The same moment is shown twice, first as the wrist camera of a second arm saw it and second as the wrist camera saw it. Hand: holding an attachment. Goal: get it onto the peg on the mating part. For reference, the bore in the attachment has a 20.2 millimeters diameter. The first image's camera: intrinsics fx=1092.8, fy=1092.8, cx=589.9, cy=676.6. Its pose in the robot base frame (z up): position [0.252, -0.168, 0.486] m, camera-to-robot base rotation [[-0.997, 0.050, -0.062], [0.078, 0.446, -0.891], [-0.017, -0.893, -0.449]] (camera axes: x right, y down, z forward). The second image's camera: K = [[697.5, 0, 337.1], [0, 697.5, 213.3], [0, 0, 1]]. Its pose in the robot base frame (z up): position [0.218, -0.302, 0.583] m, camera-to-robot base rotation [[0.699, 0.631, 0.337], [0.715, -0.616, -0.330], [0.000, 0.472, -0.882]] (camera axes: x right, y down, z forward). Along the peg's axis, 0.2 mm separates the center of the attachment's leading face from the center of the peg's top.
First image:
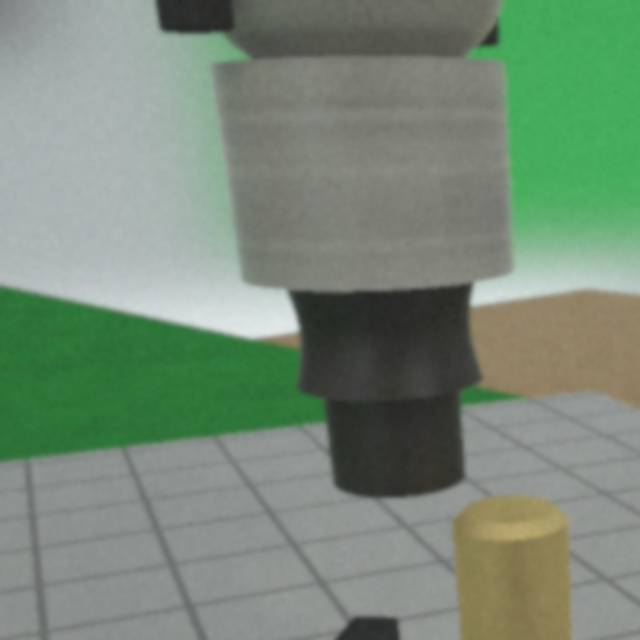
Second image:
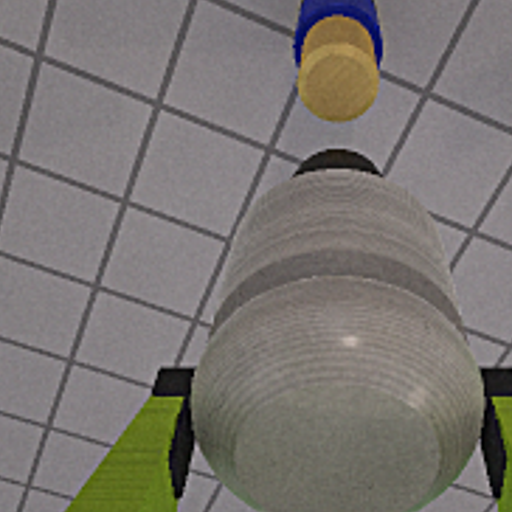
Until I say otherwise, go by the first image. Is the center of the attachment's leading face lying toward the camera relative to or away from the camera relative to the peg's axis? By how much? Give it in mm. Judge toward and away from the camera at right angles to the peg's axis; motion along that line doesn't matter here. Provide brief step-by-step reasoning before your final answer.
The first image: leading end at (400, 479), peg at (509, 508)
The second image: leading end at (337, 191), peg at (338, 86)
Let g be the gap along the axis, d the offset away from the first image's camera, and s the offset to the right in the first image
s ≈ -17.6 mm
In the first image it looks 5.8 mm out along the axis: 0.95 g + 0.31 d + 0.02 s = 5.8
In the second image it looks -0.2 mm across the axis (right is positive): -0.68 d - 0.74 s = -0.2
Solving: g = 0.1 mm, d = 19.4 mm
Final answer: 19.4 mm away

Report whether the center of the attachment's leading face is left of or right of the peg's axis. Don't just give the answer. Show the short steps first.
Leading end at (400, 479), peg at (509, 508)
Gap along the axis ≈ 0.2 mm
Pushed straight on, it lands at (400, 480)
Its miss has a component of 106.4 px left
Scale that way ≈ 6.05 px/mm
Offset = 106.4 / 6.05 = 17.6 mm
Final answer: Left

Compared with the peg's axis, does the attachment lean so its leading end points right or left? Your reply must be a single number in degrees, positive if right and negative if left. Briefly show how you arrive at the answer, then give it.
Leading end at (400, 479)
50 mm back along its center line: (369, 160)
If it were straight, that would be at (369, 160)
The difference has a component of 0.0 px left
At about 6.63 px/mm, that's 0.0 / 6.63 = 0.0 mm
Its back end leans asin(0.0 / 50) = 0° that way
Final answer: 0
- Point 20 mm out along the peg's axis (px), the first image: (502, 381)
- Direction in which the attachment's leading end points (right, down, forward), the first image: [0.02, 0.89, 0.45]
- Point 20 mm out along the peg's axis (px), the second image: (338, 117)
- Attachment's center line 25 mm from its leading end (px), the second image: (337, 243)
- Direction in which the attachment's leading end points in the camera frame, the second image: [0.00, -0.47, 0.88]
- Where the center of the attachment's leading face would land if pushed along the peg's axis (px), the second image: (337, 191)
